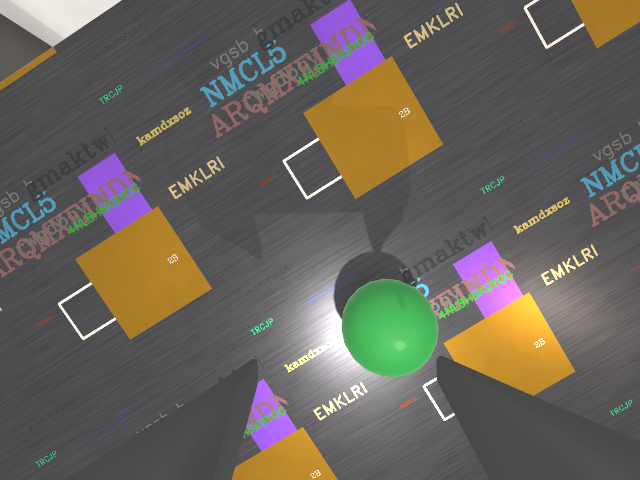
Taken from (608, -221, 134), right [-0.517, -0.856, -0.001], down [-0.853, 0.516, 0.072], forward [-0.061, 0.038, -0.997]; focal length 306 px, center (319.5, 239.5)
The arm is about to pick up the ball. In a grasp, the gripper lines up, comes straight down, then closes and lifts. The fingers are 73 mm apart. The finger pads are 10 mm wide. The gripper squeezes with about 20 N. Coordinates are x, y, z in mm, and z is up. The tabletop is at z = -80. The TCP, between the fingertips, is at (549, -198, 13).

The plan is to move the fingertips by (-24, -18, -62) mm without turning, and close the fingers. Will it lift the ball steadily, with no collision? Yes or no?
Yes

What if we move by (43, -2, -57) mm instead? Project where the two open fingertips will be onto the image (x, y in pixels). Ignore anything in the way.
(241, 260) and (366, 258)

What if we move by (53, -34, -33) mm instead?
(271, 216) and (417, 214)
